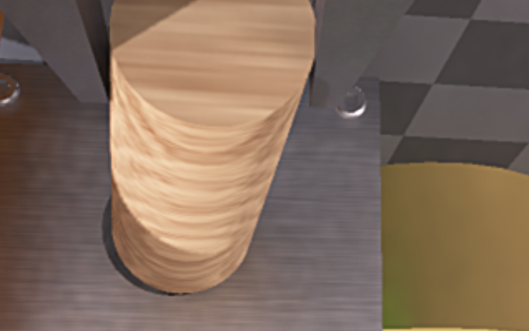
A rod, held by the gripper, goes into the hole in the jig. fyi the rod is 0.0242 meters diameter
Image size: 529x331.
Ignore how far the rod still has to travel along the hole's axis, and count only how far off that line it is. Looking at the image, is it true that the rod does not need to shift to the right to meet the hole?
Yes

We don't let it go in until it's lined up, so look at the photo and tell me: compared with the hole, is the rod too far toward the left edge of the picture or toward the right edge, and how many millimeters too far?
Toward the right edge, 2 mm

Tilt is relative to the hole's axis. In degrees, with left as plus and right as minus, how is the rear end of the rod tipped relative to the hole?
-4°

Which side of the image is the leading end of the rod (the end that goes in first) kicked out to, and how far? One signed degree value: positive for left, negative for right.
4°
